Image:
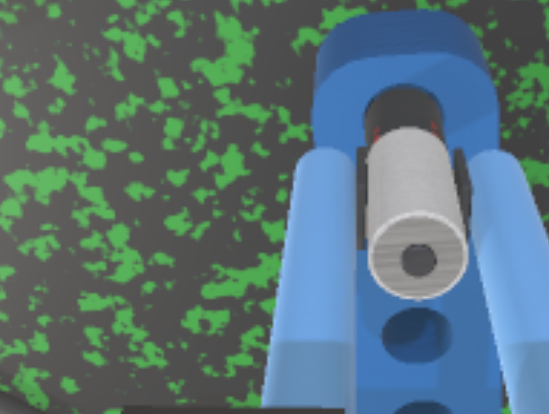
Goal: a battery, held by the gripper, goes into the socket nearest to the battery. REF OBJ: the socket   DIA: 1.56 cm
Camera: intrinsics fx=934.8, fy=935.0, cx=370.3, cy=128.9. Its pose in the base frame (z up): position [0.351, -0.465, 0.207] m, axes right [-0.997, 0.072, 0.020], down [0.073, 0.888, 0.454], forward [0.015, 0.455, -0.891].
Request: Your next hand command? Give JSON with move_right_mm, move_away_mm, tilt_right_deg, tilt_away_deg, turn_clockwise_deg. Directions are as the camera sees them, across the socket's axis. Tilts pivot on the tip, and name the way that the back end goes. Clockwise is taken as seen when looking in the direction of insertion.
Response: {"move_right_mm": 0.2, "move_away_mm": 0.0, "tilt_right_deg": 0, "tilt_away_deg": 4, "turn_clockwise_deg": 0}
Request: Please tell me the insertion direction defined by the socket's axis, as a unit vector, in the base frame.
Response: [0.00, 0.00, -1.00]
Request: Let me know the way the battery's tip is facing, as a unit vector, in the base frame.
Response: [0.00, 0.07, -1.00]
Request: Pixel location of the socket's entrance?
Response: [403, 120]
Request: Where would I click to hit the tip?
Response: [403, 121]
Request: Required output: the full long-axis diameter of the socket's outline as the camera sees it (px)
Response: 82 px
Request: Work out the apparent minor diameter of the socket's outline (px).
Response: 73 px
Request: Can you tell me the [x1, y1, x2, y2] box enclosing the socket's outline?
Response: [363, 83, 444, 156]
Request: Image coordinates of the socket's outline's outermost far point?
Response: [408, 156]
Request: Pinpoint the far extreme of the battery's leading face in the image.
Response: [406, 155]
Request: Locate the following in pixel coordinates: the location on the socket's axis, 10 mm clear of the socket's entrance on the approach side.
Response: [406, 145]
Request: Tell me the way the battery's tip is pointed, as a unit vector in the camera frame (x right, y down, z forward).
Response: [-0.01, -0.39, 0.92]
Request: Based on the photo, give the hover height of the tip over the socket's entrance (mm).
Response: 0.6 mm
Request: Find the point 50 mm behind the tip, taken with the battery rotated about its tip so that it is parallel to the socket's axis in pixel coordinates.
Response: [420, 279]
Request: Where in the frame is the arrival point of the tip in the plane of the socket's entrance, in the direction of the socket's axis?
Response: [402, 120]
